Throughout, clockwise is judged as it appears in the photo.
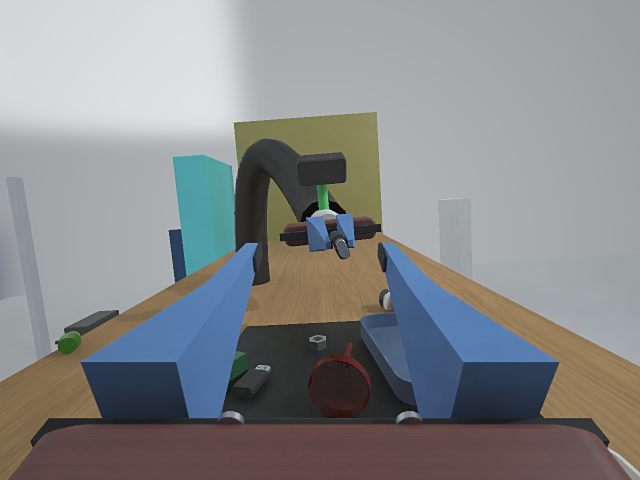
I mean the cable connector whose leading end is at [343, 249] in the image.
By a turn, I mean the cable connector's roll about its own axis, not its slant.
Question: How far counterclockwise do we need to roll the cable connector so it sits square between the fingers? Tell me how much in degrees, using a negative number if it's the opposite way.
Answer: -16
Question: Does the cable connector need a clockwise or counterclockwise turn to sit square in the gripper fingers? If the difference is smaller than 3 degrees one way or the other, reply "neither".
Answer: Clockwise
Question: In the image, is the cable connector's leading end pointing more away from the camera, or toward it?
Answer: Toward
